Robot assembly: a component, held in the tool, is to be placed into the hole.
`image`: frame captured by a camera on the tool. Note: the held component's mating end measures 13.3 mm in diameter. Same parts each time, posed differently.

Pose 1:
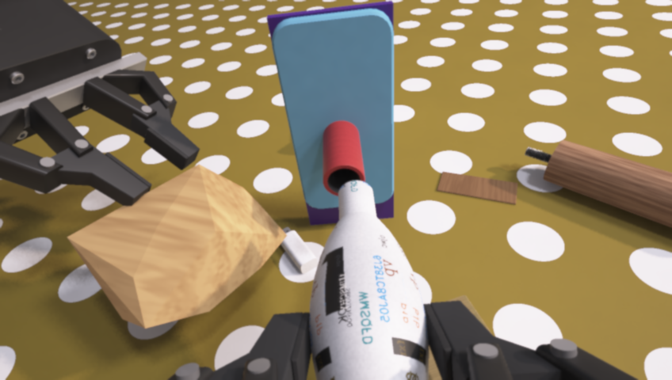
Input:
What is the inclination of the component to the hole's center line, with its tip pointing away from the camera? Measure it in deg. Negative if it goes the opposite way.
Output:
-2

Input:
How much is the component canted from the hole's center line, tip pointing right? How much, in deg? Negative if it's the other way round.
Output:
0

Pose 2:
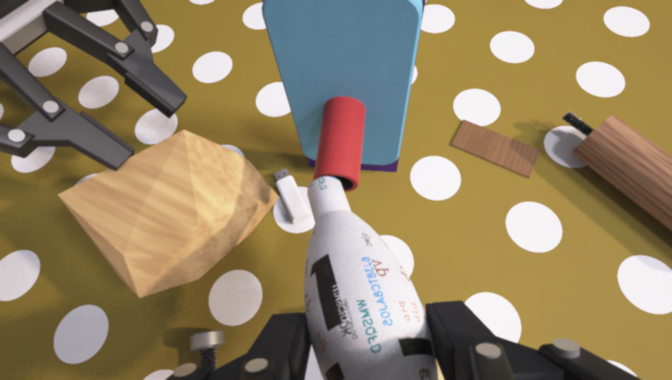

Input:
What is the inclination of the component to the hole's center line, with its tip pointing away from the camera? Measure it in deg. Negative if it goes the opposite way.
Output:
21

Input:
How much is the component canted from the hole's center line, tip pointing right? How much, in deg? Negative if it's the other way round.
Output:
-19

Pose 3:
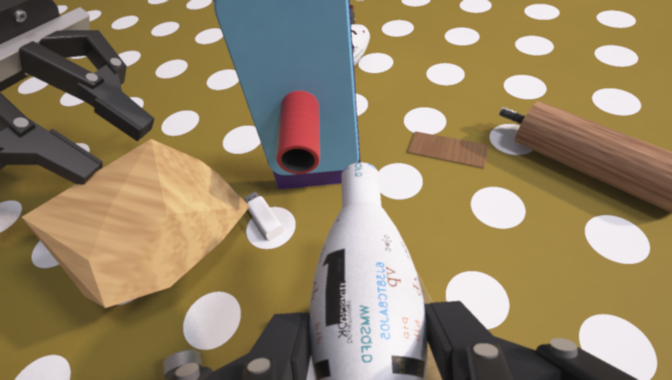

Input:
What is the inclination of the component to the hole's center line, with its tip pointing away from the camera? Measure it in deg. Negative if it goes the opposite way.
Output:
-3

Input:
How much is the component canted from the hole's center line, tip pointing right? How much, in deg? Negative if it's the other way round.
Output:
2

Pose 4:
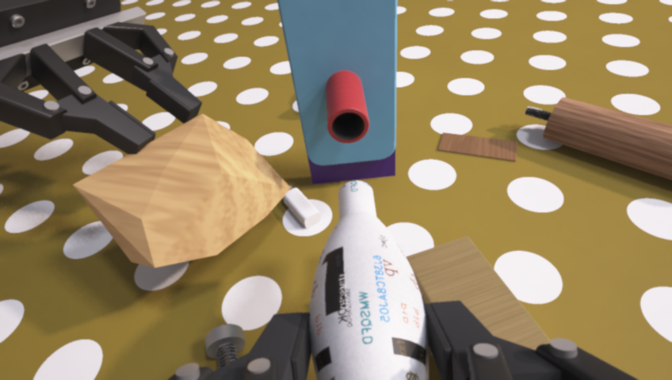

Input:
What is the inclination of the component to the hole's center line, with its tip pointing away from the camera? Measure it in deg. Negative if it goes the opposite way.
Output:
0

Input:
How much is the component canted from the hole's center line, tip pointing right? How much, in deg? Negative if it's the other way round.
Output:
1
